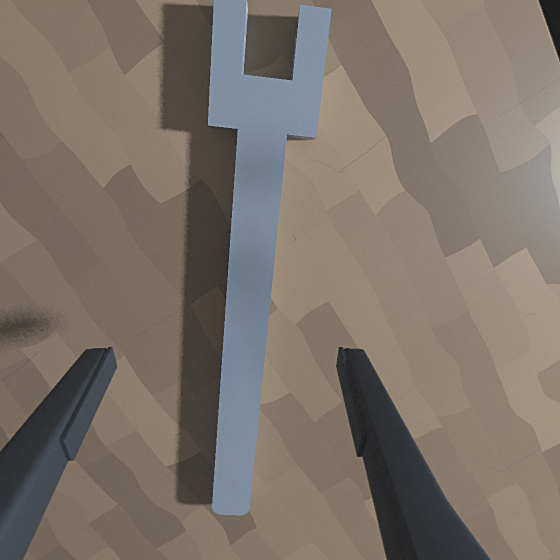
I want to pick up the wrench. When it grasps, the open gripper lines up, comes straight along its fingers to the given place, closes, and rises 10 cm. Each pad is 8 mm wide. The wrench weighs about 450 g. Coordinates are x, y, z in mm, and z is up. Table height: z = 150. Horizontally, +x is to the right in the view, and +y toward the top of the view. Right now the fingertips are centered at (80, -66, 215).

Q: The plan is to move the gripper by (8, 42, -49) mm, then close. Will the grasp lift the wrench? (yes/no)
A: no

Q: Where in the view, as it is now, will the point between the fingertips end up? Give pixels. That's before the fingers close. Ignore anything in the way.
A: (254, 202)

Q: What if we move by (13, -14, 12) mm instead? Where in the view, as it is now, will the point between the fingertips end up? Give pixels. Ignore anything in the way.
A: (271, 421)
